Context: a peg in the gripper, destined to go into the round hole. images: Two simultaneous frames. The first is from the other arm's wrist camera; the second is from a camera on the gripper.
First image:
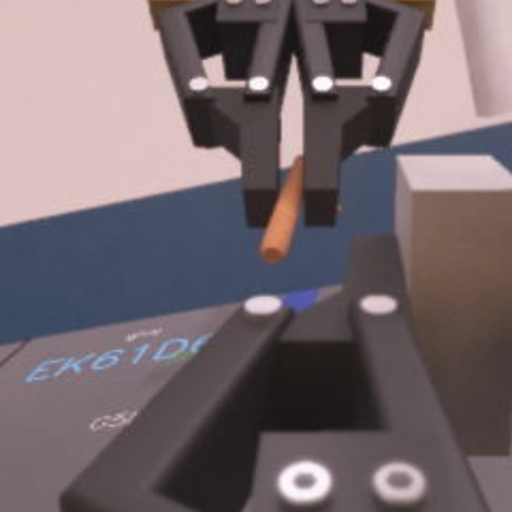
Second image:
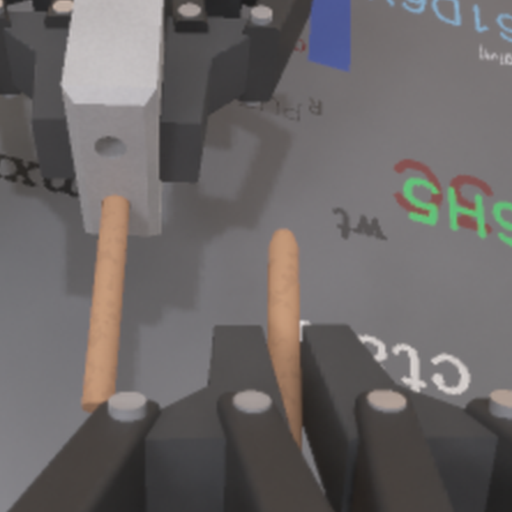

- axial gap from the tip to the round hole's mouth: 11.3 mm
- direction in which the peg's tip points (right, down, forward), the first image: [-0.05, 0.35, -0.93]
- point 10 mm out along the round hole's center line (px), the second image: (106, 191)
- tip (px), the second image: (283, 235)
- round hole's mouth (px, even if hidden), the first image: (441, 223)
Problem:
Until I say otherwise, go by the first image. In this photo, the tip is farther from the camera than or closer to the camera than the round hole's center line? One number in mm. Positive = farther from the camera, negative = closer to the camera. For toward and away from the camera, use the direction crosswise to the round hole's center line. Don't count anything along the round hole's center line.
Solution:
8.0
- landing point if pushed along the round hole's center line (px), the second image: (281, 188)
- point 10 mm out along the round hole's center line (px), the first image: (434, 209)
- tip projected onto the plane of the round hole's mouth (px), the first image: (265, 275)
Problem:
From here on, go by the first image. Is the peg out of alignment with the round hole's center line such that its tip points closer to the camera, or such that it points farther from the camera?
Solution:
farther
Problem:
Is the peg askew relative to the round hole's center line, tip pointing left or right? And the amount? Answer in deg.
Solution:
3° left
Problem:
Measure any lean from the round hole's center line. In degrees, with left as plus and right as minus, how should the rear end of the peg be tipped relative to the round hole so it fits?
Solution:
+3°
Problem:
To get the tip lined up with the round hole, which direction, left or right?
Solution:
right
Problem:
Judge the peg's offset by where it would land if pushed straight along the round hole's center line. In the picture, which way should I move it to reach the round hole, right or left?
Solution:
right
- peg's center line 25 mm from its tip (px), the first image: (286, 212)
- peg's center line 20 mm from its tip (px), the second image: (283, 324)
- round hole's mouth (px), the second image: (110, 147)
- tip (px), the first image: (271, 255)
